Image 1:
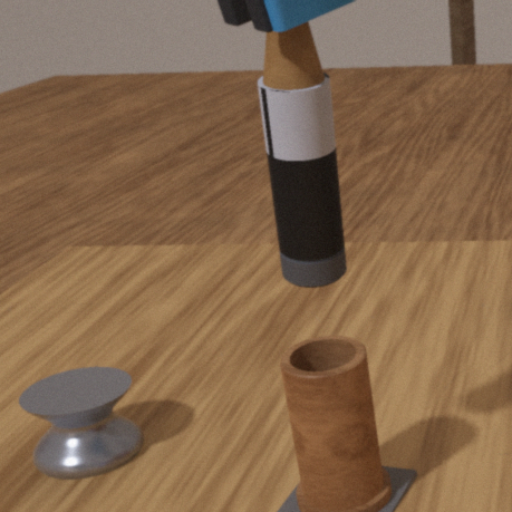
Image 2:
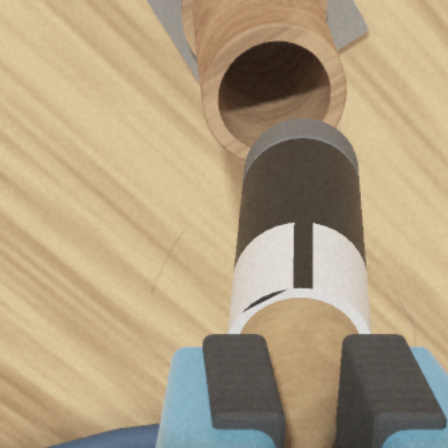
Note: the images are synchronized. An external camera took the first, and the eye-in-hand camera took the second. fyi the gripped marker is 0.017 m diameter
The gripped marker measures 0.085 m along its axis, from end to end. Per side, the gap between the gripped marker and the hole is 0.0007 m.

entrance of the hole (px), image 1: x=323, y=355
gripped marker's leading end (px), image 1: x=315, y=273
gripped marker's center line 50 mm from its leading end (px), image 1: x=295, y=90
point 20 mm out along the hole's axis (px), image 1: x=312, y=288
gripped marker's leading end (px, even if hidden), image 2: x=300, y=171
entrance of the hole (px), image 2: x=274, y=97
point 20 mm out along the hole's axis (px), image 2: x=285, y=147
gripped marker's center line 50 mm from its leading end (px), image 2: x=298, y=341
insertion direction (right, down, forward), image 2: [0.00, -0.62, 0.79]
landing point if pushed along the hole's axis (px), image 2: x=286, y=112
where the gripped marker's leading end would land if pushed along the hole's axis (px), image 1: x=326, y=349
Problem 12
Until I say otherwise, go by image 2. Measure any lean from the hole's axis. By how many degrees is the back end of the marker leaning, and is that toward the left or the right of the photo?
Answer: 5.7°, toward the left.
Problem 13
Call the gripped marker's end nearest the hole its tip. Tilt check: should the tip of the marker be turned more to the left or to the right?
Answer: left
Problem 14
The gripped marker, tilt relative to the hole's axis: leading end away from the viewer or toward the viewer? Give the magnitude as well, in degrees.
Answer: away, 2.6°
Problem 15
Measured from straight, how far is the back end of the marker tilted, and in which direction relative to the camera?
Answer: 2.6°, toward the camera
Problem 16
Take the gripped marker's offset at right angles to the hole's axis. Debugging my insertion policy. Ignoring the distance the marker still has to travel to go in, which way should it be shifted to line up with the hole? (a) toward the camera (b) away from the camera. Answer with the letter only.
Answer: a
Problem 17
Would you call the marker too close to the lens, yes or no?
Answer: No
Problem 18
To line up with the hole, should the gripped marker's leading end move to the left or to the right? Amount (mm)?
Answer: left, 1 mm
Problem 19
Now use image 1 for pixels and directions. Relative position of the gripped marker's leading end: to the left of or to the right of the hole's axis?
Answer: right
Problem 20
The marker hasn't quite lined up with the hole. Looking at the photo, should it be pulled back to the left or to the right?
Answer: It should be pulled back to the left.
